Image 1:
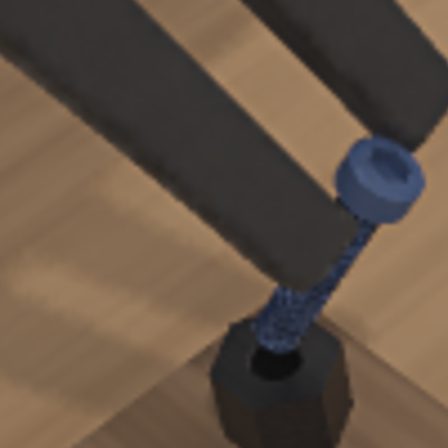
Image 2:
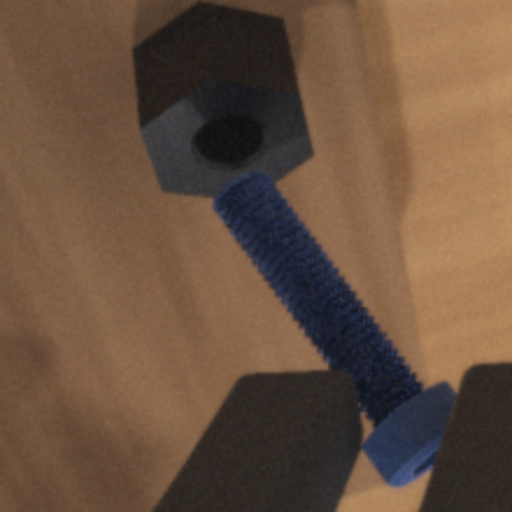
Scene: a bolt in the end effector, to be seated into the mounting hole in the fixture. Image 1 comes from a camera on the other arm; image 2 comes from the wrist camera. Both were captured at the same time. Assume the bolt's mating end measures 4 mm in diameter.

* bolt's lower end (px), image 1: [275, 333]
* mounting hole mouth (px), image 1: [275, 358]
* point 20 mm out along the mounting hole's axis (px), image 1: [239, 185]
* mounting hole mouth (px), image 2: [230, 143]
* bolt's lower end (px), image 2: [239, 189]
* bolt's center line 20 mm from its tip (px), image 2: [424, 441]
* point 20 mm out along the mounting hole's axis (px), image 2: [270, 388]
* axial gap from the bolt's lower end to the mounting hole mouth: 3.7 mm
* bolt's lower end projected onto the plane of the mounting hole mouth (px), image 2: [232, 151]
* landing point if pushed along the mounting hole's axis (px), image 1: [281, 362]

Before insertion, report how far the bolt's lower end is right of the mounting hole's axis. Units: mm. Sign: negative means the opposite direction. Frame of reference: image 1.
0.4

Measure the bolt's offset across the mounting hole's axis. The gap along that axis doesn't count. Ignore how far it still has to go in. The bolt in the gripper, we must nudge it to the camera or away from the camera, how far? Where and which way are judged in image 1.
Away from the camera, 0.6 mm.

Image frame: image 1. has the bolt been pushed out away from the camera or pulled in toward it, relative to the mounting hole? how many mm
pulled in toward the camera, 0.6 mm

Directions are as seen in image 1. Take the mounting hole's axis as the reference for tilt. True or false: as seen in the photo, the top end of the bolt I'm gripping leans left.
False

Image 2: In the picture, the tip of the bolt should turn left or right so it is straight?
right
